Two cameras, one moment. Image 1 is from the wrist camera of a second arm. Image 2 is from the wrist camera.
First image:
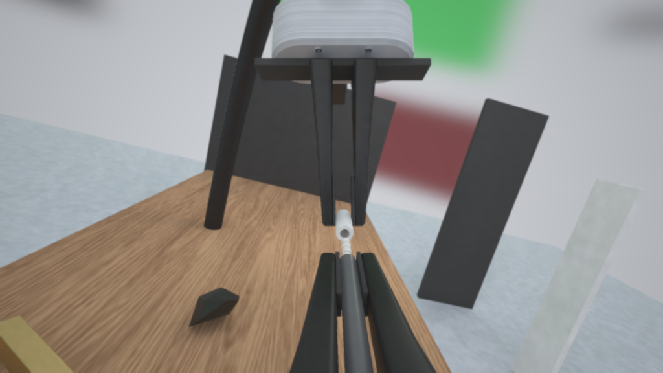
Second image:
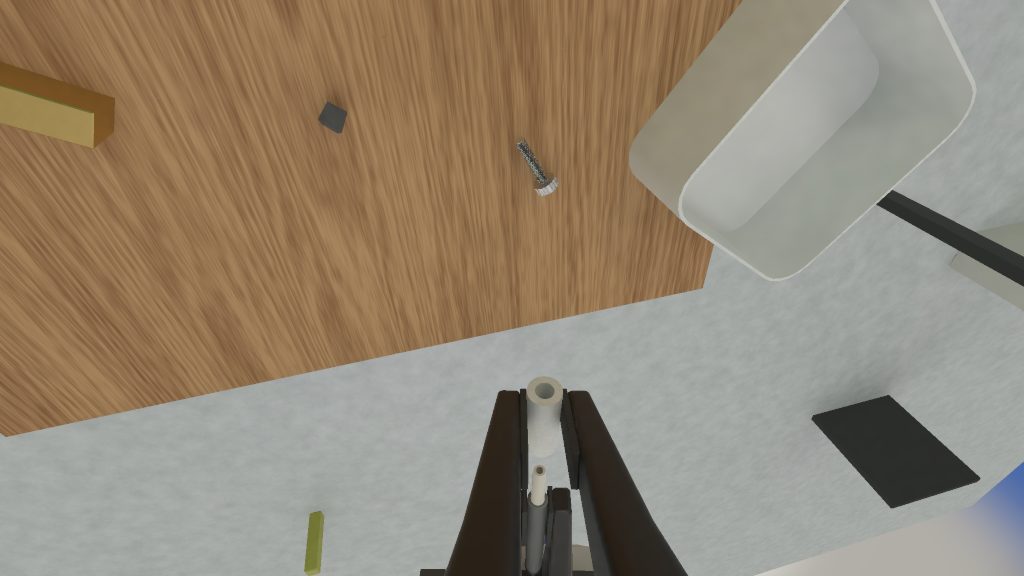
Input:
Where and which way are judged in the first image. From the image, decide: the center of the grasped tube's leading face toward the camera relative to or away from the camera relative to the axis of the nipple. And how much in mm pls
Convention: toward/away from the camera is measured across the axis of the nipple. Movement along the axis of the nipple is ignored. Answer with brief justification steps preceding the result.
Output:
The first image: leading end at (344, 233), nipple at (345, 241)
The second image: leading end at (541, 442), nipple at (539, 470)
Let g be the gap along the axis, d the offset away from the first image's camera, and s the offset to the right in the first image
s ≈ 0.0 mm
In the first image it looks 4.4 mm out along the axis: 0.43 g - 0.9 d = 4.4
In the second image it looks 8.7 mm out along the axis: 0.46 g + 0.89 d - 0.01 s = 8.7
Solving: g = 14.7 mm, d = 2.2 mm
Final answer: 2.2 mm away
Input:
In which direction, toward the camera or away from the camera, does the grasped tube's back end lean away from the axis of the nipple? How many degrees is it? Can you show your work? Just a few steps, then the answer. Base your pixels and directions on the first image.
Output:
Leading end at (344, 233)
20 mm back along its center line: (343, 221)
If it were straight, that would be at (343, 221)
The difference has a component of 0.0 px away from the camera
At about 1.39 px/mm, that's 0.0 / 1.39 = 0.0 mm
Its back end leans asin(0.0 / 20) = 0° that way
Final answer: 0 deg
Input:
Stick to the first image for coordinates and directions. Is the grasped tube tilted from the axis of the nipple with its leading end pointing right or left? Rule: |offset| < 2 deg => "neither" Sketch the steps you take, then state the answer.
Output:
Leading end at (344, 233)
20 mm back along its center line: (343, 221)
If it were straight, that would be at (343, 221)
The difference has a component of 0.0 px right
At about 1.49 px/mm, that's 0.0 / 1.49 = 0.0 mm
Its back end leans asin(0.0 / 20) = 0° that way
Final answer: neither
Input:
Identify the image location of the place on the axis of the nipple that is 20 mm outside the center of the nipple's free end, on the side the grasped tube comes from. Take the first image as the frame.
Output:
(344, 227)
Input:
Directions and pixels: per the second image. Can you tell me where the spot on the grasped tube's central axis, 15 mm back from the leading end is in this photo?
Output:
(543, 417)
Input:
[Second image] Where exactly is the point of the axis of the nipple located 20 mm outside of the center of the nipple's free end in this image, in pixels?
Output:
(541, 440)
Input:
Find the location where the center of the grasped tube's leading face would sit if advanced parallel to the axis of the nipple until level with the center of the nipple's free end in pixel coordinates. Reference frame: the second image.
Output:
(539, 464)
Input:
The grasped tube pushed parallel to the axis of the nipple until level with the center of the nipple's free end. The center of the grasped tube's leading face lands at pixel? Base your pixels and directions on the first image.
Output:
(345, 244)
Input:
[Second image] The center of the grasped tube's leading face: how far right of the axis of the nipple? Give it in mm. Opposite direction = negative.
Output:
0.0
